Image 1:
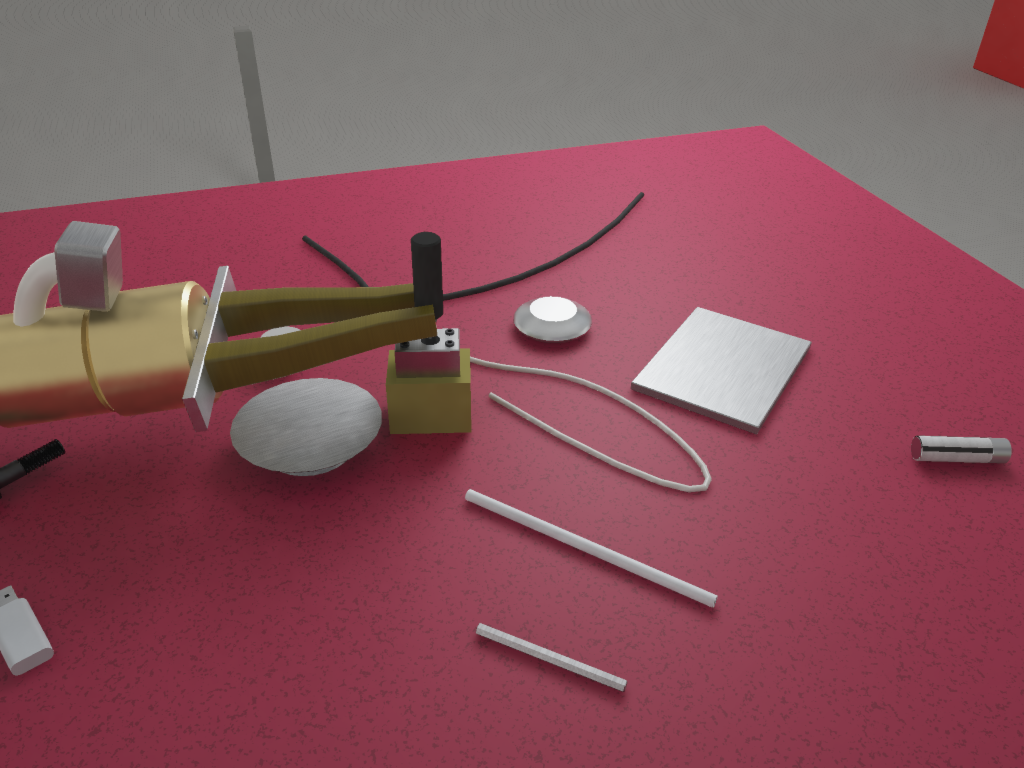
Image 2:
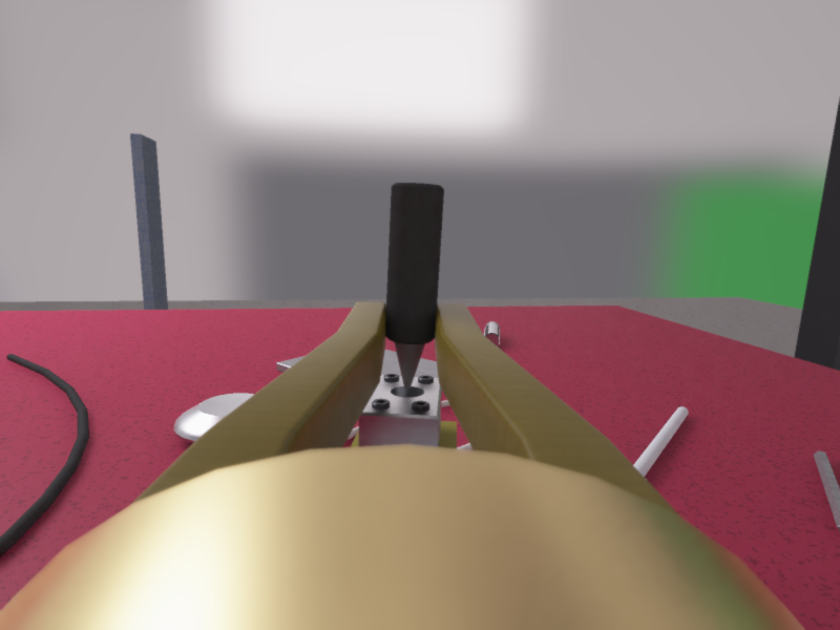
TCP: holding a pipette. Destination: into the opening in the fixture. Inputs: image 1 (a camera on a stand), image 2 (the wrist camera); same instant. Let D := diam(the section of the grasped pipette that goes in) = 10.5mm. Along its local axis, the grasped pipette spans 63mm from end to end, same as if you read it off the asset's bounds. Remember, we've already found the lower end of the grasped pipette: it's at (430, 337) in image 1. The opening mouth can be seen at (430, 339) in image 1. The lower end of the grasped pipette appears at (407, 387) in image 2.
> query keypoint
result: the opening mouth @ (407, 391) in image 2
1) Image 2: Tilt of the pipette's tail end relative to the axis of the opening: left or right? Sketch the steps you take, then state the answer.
Lower end at (407, 387)
50 mm back along its center line: (415, 228)
If it were straight, that would be at (410, 228)
The difference has a component of 4.8 px right
At about 3.33 px/mm, that's 4.8 / 3.33 = 1.4 mm
Its tail end leans asin(1.4 / 50) = 2° that way, so its lower end points left
=> right

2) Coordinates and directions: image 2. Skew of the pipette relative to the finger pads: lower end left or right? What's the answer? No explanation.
left

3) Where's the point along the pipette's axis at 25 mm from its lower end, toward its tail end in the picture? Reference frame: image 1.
(428, 300)

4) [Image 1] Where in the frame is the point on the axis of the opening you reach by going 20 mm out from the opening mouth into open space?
(428, 309)

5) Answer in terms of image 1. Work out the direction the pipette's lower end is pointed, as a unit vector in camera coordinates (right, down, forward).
[-0.02, 0.78, 0.62]

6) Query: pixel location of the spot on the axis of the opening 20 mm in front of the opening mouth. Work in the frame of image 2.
(408, 330)

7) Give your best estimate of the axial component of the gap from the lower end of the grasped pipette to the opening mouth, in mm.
1.3

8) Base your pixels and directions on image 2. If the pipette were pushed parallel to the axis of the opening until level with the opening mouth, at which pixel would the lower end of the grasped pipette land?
(407, 391)

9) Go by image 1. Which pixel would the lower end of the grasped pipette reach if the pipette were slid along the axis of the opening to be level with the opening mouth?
(430, 339)
